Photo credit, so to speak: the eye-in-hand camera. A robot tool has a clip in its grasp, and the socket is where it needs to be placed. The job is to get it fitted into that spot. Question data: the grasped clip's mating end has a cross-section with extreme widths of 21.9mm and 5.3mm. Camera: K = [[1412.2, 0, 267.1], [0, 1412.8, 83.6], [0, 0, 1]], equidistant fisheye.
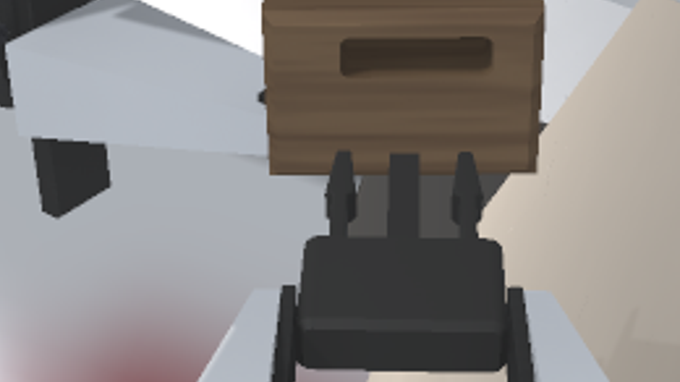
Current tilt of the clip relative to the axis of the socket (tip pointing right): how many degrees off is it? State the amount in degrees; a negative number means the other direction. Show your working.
Tip at (404, 166)
30 mm back along its center line: (402, 294)
If it were straight, that would be at (407, 291)
The difference has a component of 5.2 px left
At about 7.88 px/mm, that's 5.2 / 7.88 = 0.7 mm
Its back end leans asin(0.7 / 30) = 1° that way, so its tip points right
Answer: 1
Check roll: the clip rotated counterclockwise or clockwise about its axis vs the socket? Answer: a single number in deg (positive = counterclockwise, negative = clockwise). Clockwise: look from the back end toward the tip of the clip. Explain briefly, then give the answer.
Across its tip, its midline runs from (336, 165) to (472, 167)
Matched to the socket, that would run from (336, 166) to (472, 167)
So it's rolled about 1° clockwise
Answer: -1
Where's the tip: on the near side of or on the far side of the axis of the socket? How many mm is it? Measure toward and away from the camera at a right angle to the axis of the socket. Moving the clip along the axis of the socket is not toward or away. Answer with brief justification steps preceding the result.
Tip at (404, 166), socket at (416, 57)
Gap along the axis ≈ 17.2 mm
Pushed straight in, it lands at (402, 108)
Its miss has a component of 50.2 px to the far side
Scale that way ≈ 5.74 px/mm
Offset = 50.2 / 5.74 = 8.7 mm
Answer: far side, 8.7 mm
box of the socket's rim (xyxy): [339, 37, 493, 77]
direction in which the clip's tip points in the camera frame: [0.09, -0.49, 0.87]
